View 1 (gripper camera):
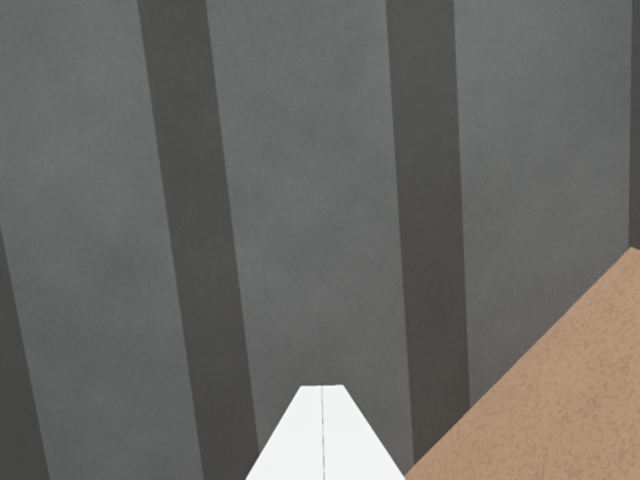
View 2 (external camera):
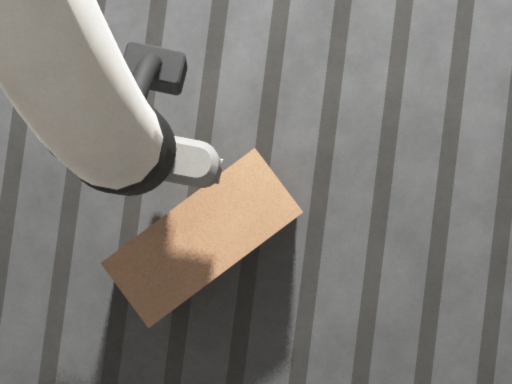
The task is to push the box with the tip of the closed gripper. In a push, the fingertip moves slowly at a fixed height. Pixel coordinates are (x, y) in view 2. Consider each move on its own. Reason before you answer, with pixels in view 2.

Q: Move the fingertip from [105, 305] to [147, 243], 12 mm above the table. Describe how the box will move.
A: Center of mass: [205, 236]
Looking along the push, its line passes 41 mm left of the center of mass.
Pushing on the left turns it clockwise.
Answer: It slides, and turns clockwise by about 15° (seen from above).

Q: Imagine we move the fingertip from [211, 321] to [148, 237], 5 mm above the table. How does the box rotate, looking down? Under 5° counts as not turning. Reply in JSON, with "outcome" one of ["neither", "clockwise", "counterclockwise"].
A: Center of mass: [205, 236]
Looking along the push, its line passes 45 mm left of the center of mass.
Pushing on the left turns it clockwise.
Answer: {"outcome": "clockwise"}

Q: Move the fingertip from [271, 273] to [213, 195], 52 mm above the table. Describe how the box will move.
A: Center of mass: [205, 236]
Looking along the push, its line passes 28 mm right of the center of mass.
Pushing on the right turns it counterclockwise.
Answer: It slides, and turns counterclockwise by about 40° (seen from above).

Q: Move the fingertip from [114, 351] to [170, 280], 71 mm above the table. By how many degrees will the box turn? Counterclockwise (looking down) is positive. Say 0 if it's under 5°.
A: Center of mass: [205, 236]
Looking along the push, its line passes 2 mm right of the center of mass.
That leaves almost no lever to turn it.
Answer: 0

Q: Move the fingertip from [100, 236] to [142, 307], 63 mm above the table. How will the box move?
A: Center of mass: [205, 236]
Looking along the push, its line passes 75 mm right of the center of mass.
Pushing on the right turns it counterclockwise.
Answer: It slides, and turns counterclockwise by about 30° (seen from above).

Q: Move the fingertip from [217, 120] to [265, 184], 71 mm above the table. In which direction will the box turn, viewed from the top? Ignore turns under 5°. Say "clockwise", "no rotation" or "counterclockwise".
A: Center of mass: [205, 236]
Looking along the push, its line passes 69 mm left of the center of mass.
Pushing on the left turns it clockwise.
Answer: clockwise
